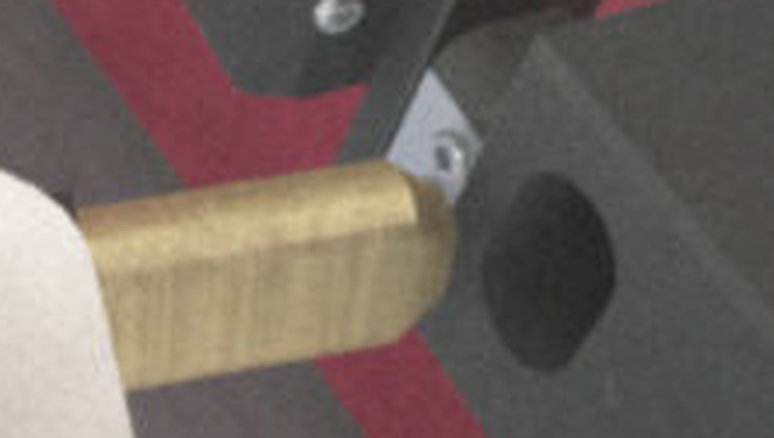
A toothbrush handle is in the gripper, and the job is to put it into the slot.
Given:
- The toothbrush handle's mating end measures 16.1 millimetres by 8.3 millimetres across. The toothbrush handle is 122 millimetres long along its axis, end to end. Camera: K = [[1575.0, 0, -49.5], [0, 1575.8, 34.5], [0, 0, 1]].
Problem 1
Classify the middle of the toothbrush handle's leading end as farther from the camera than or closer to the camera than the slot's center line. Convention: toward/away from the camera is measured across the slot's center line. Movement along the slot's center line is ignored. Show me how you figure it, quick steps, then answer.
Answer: Leading end at [436, 243], slot at [544, 275]
Gap along the axis ≈ 4.6 mm
Pushed straight in, it lands at [486, 227]
Its miss has a component of 36.6 px farther from the camera
Scale that way ≈ 7.64 px/mm
Offset = 36.6 / 7.64 = 4.8 mm
So: farther
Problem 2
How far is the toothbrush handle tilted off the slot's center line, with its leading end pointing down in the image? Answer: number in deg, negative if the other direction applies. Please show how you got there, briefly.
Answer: Leading end at [436, 243]
20 mm back along its center line: [183, 287]
If it were straight, that would be at [203, 313]
The difference has a component of 32.4 px up in the image
At about 13.9 px/mm, that's 32.4 / 13.9 = 2.3 mm
Its tail end leans asin(2.3 / 20) = 7° that way, so its leading end points down in the image
So: 7
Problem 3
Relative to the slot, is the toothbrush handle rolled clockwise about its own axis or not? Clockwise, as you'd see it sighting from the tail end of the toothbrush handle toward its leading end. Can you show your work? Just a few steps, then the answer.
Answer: Across its leading end, its midline runs from [422, 221] to [450, 266]
Matched to the slot, that would run from [423, 216] to [449, 270]
So it's rolled about 12° counterclockwise
So: no
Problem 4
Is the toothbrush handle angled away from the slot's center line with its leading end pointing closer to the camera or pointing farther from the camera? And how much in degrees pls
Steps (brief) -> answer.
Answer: If it were straight, the toothbrush handle would be seen about 59° from end-on
It's seen about 67° from end-on
Its tail end leans 67 - 59 = 8° farther from the camera, so its leading end points closer to the camera
So: closer, 8°
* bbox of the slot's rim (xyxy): [480, 171, 617, 375]
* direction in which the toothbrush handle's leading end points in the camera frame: [0.98, -0.15, 0.13]
